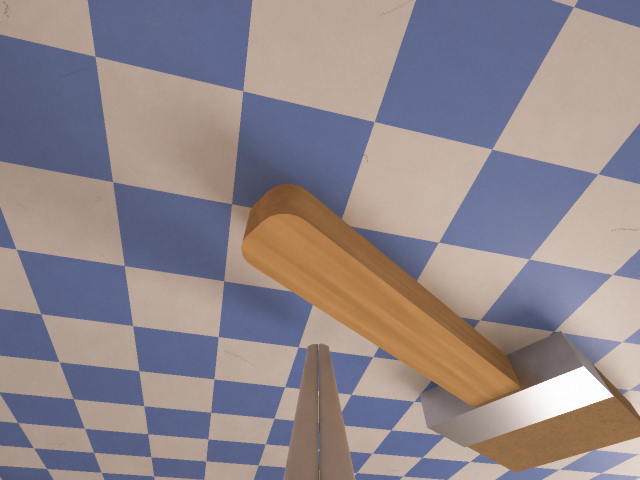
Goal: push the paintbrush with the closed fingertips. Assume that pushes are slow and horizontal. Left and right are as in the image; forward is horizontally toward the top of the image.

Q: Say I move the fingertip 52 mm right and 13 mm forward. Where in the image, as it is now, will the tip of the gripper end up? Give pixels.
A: (497, 323)

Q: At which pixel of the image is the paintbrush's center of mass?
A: (495, 385)

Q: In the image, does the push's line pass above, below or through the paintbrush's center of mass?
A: Above it

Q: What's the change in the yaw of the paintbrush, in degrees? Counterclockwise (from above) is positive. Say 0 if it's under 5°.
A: -22
